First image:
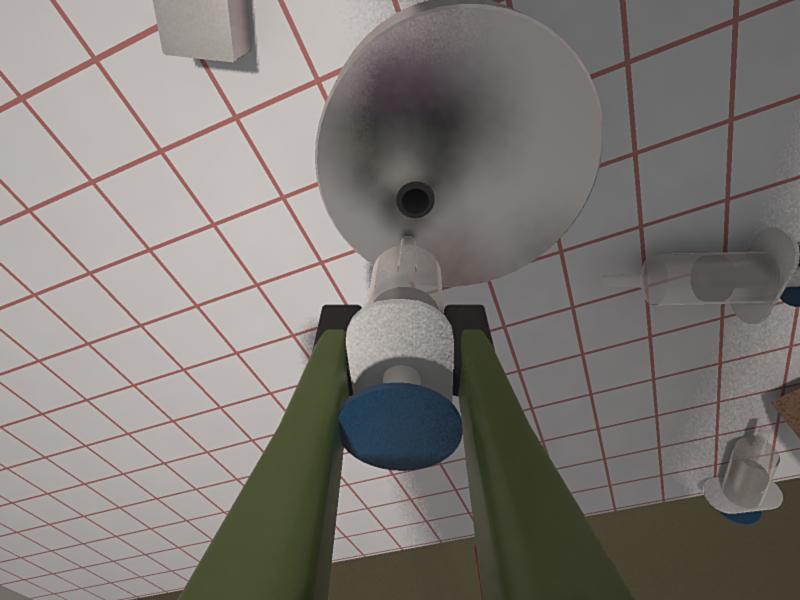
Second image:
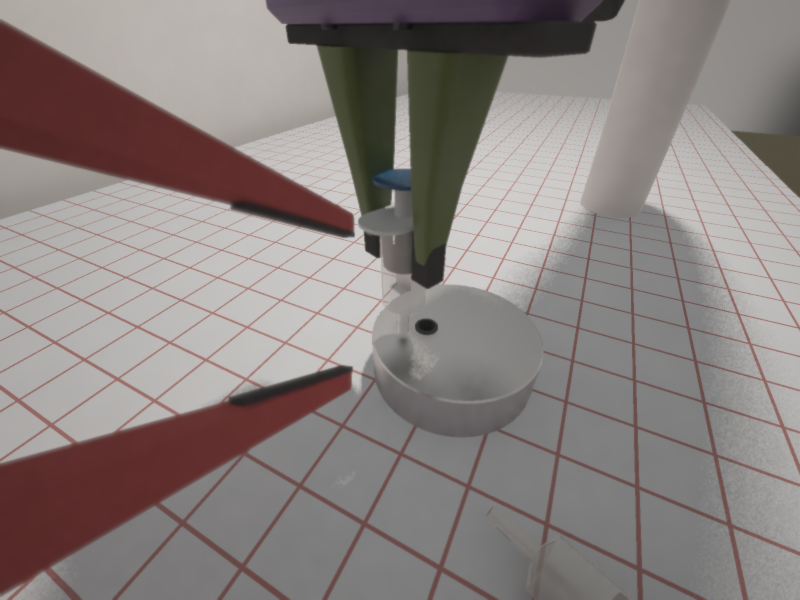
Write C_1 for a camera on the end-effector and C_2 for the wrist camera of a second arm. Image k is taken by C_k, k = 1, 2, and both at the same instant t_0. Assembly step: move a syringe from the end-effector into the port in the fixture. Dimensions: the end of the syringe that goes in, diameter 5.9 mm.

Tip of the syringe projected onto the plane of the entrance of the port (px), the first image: (408, 241)
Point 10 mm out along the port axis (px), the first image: (416, 215)
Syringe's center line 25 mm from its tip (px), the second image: (403, 295)
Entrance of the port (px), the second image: (426, 325)
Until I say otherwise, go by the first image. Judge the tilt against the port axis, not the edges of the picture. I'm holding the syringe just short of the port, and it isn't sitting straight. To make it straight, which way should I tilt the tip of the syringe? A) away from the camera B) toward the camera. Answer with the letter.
B
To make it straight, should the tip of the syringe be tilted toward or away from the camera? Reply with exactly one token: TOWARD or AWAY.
TOWARD
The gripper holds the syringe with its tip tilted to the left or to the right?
The tip is tilted to the right.
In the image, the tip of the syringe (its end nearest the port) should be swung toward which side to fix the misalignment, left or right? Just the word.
left
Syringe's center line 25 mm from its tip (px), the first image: (406, 281)
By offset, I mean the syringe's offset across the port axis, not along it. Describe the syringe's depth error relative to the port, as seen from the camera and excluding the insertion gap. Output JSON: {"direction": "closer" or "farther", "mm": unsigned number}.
{"direction": "farther", "mm": 15}
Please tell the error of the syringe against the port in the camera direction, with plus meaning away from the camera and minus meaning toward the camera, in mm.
+15 mm
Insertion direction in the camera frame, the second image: [0.00, 0.79, 0.61]
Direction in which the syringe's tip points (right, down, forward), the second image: [0.00, 0.82, 0.57]
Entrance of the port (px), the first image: (415, 201)
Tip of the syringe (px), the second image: (403, 335)
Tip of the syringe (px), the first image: (408, 241)
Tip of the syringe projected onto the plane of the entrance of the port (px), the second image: (403, 336)
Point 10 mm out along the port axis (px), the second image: (427, 311)
